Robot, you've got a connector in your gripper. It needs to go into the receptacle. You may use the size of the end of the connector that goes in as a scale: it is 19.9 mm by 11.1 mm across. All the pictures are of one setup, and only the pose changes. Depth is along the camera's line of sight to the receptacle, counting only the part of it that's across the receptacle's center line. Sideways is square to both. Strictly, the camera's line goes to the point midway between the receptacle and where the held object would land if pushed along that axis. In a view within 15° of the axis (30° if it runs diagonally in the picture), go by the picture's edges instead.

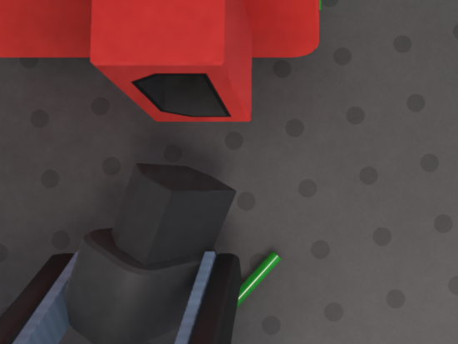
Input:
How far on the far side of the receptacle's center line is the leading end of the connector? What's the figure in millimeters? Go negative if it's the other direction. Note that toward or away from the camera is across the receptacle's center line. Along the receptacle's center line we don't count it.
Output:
2

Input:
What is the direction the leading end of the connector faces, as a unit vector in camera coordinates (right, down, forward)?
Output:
[0.42, -0.87, -0.26]

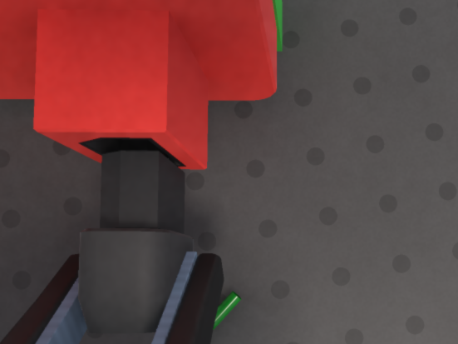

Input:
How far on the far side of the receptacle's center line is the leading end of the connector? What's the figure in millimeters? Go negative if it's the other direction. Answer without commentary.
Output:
6

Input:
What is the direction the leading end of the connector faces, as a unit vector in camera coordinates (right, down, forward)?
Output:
[0.00, -1.00, 0.06]

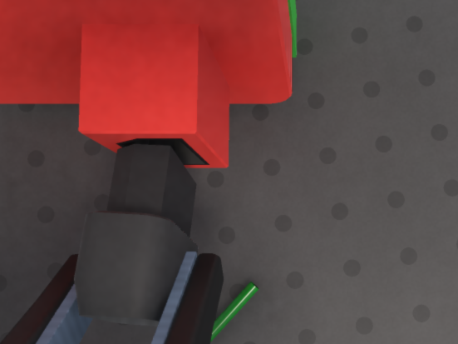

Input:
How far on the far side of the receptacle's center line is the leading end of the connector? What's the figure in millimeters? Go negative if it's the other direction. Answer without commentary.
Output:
2

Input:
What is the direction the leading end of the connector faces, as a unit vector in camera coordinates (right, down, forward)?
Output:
[0.06, -0.97, 0.25]

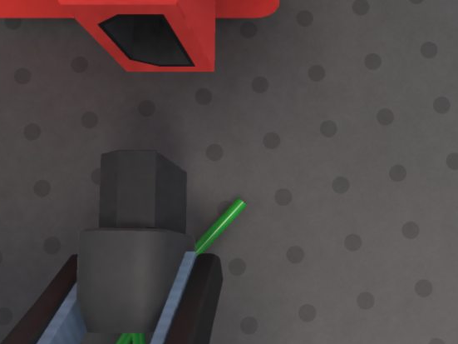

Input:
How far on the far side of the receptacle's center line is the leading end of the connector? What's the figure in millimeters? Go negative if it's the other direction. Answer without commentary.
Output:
0

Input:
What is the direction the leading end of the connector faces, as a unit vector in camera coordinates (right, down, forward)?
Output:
[0.00, -1.00, 0.07]

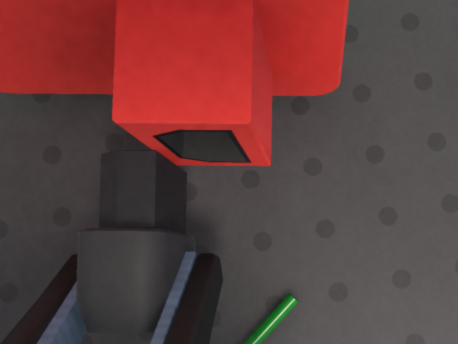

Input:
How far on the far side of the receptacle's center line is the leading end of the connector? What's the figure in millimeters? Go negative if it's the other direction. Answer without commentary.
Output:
14

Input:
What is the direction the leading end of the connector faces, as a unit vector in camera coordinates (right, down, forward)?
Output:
[0.00, -1.00, 0.07]

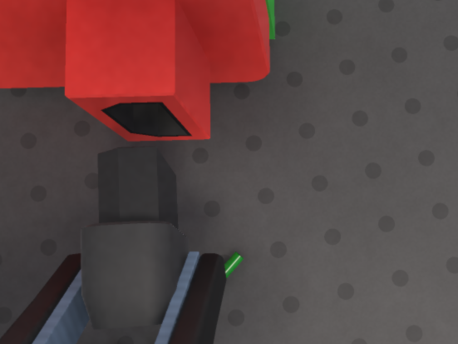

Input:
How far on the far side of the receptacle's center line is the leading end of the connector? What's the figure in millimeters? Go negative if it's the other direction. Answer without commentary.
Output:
-6

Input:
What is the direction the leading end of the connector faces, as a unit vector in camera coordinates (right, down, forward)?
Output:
[-0.08, -0.99, 0.13]

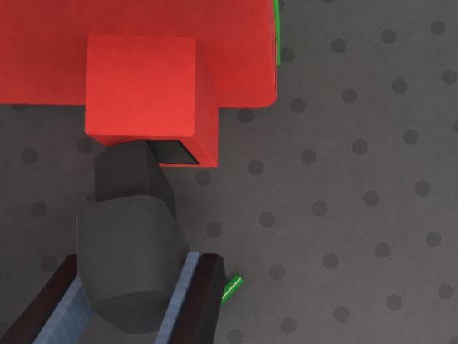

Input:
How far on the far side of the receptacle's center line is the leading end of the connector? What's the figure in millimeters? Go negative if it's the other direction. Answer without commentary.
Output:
-2

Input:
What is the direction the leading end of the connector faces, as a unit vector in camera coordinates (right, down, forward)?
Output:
[-0.22, -0.88, 0.42]

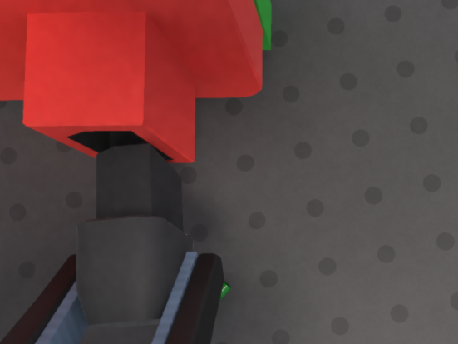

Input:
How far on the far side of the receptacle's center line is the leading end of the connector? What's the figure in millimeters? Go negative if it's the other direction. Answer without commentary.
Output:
2

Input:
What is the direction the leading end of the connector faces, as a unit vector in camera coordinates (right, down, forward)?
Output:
[-0.09, -0.98, 0.19]
